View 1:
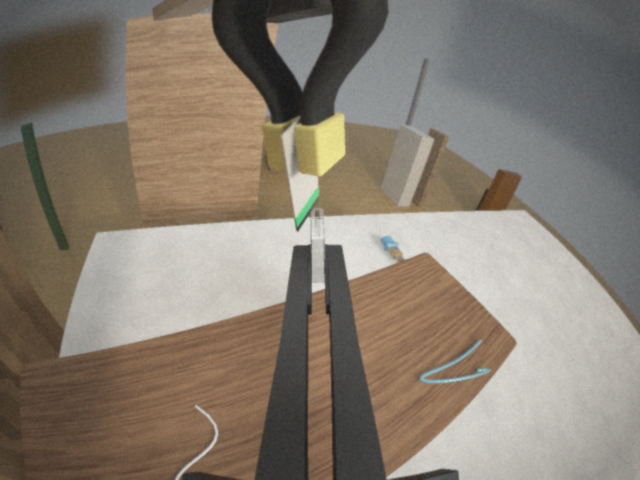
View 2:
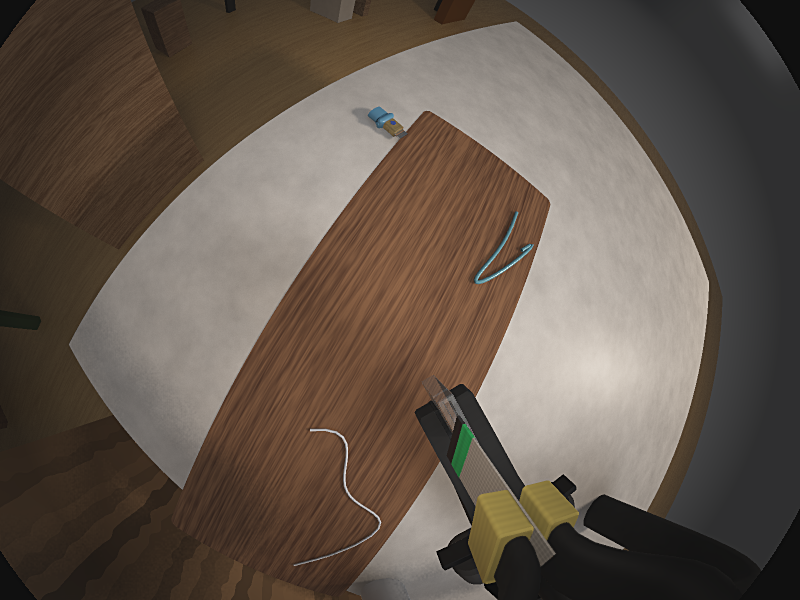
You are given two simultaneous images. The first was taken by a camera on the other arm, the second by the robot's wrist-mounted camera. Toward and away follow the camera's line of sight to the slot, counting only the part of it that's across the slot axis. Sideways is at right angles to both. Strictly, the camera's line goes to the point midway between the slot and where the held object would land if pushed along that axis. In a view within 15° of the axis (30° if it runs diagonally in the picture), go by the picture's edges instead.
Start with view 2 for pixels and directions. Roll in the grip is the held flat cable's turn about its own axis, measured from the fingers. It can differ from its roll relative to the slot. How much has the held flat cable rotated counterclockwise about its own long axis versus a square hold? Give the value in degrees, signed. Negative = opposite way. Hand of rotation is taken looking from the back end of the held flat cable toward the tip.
-2

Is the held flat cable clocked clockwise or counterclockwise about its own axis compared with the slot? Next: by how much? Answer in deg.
Clockwise, 29°

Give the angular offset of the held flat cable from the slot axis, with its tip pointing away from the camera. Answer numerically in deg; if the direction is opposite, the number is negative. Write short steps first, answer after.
If it were straight, the held flat cable would be seen about 31° from end-on
It's seen about 53° from end-on
Its back end leans 53 - 31 = 22° farther from the camera, so its tip points closer to the camera
Final answer: -22
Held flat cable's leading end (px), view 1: [307, 215]
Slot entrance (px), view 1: [317, 222]
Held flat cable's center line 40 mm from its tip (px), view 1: [301, 142]
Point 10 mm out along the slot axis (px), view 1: [316, 202]
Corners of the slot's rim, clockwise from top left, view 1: [315, 210], [319, 209], [319, 236], [315, 236]
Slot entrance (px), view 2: [459, 425]
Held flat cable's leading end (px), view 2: [452, 436]
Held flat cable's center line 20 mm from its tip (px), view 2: [481, 483]
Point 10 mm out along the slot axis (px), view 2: [469, 438]
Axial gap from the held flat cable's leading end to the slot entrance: 3.9 mm
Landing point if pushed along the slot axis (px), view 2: [449, 431]
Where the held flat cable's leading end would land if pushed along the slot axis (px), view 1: [308, 222]
